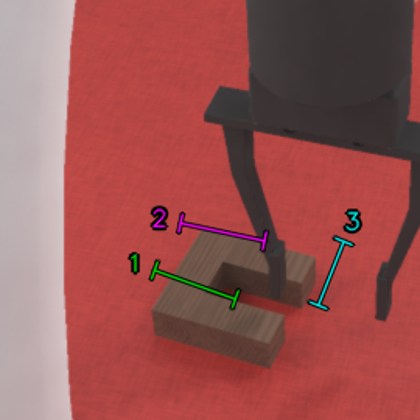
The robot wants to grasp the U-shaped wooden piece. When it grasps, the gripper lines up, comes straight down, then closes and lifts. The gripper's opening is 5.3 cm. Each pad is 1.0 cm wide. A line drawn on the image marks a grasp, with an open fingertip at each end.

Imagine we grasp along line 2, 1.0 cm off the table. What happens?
The fingers miss it, and close on air.
